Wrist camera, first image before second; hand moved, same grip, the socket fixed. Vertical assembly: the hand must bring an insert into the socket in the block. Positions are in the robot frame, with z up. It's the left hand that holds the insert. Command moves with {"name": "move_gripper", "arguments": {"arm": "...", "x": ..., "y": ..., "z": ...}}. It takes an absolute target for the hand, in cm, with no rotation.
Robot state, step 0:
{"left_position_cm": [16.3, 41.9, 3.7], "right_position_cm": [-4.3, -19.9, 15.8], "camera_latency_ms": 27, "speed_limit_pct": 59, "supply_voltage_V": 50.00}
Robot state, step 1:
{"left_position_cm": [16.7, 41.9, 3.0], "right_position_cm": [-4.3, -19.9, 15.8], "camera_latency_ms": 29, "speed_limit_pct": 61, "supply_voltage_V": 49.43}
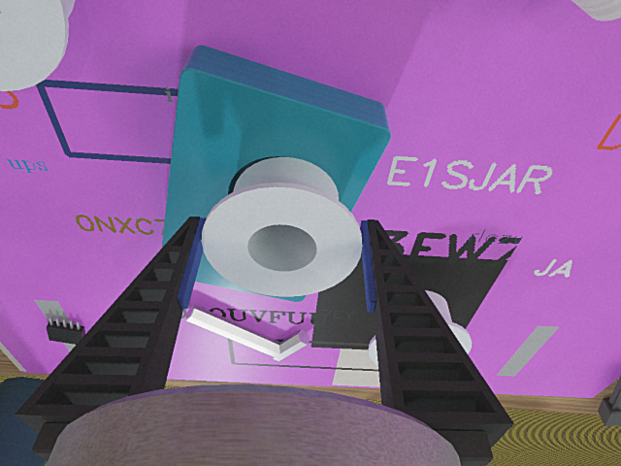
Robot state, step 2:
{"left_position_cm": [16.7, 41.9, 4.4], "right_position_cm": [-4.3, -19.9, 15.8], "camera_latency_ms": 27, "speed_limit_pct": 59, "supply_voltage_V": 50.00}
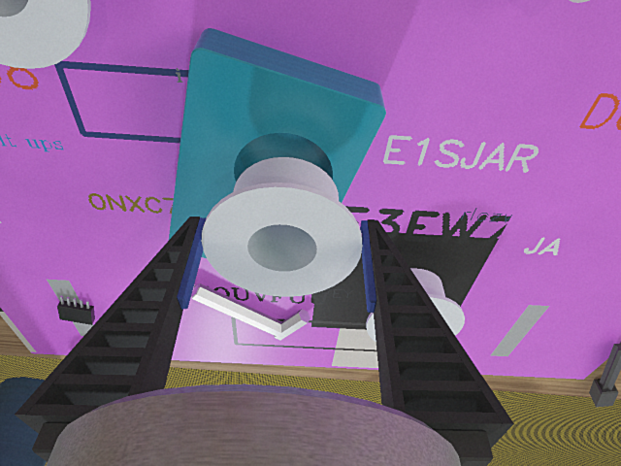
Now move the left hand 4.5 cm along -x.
{"name": "move_gripper", "arguments": {"arm": "left", "x": 12.2, "y": 41.9, "z": 4.4}}
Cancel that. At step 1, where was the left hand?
[16.7, 41.9, 3.0]
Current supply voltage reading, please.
50.00 V
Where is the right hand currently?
[-4.3, -19.9, 15.8]
